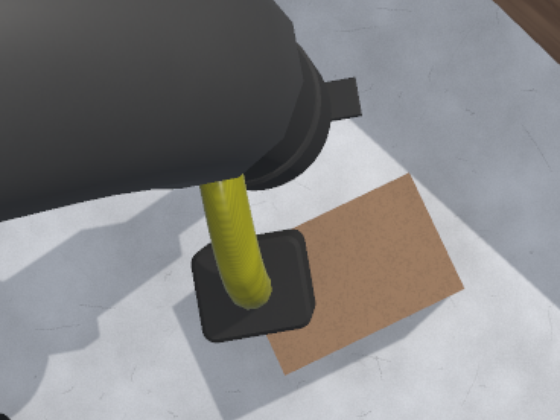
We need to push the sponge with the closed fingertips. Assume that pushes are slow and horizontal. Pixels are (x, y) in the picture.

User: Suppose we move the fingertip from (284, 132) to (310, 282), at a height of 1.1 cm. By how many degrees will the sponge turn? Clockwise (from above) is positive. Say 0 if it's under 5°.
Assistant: -24
